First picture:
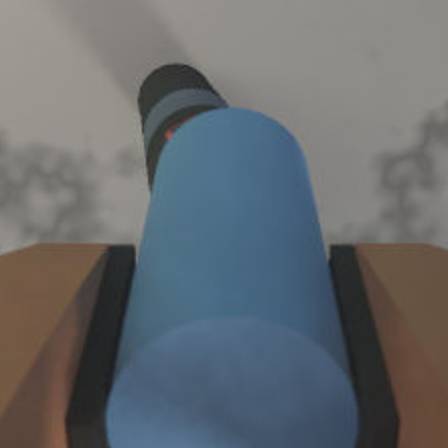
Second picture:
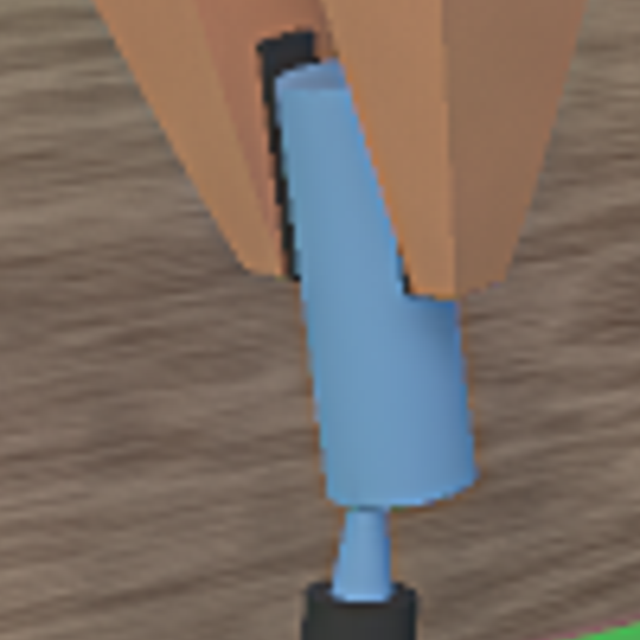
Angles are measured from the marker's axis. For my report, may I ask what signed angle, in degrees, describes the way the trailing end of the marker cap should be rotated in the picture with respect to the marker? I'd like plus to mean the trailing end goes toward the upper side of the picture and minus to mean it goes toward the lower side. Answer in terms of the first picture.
+9°
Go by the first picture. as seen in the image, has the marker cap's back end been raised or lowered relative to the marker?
it's been lowered.
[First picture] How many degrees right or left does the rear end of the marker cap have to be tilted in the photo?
6° right.
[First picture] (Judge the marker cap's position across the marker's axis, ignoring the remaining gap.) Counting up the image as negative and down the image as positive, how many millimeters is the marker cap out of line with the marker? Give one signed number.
-5.5 mm
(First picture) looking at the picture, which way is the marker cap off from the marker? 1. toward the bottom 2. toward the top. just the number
2
